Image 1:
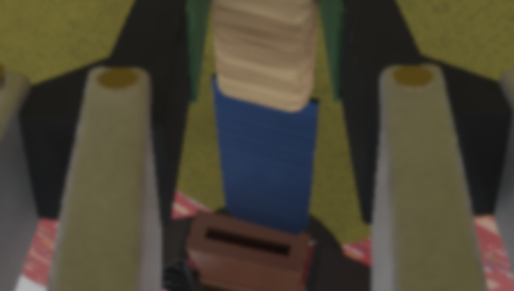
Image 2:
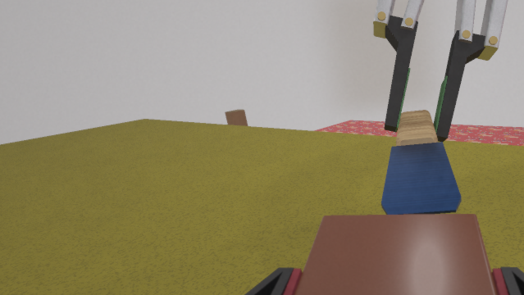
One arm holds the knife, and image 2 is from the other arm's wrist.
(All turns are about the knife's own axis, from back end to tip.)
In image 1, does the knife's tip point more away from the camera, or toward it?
Away
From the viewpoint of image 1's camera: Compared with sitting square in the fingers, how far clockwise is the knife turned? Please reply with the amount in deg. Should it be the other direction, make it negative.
17.8
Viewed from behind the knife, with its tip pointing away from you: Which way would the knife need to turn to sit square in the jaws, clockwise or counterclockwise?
Counterclockwise
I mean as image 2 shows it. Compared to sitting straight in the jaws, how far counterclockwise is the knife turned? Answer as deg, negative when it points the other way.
17.8
